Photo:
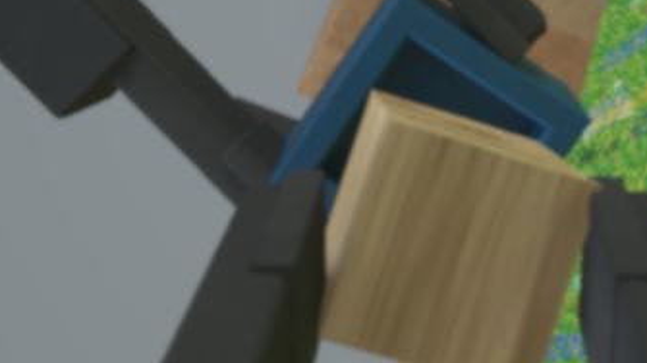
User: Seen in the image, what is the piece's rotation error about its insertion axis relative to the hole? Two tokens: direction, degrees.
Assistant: anticlockwise 16
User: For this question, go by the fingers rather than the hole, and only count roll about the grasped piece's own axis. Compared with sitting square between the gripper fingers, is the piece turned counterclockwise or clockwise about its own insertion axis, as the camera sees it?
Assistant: Clockwise
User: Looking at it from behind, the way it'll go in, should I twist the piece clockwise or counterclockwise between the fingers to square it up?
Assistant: counterclockwise
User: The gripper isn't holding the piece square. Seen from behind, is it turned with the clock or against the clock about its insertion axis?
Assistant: It's turned with the clock.
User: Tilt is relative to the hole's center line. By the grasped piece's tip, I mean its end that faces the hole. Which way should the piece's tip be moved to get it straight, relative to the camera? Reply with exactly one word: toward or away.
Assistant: toward
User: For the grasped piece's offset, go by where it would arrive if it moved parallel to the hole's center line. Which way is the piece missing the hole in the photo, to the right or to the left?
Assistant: It's missing it to the left.
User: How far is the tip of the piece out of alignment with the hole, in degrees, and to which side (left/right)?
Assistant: 6 degrees, left
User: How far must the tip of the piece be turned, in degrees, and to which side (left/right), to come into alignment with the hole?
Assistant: 6 degrees, right
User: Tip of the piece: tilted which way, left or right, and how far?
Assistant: 6° to the left
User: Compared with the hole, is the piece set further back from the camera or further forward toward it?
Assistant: Further back
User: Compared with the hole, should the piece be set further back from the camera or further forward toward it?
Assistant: Further forward
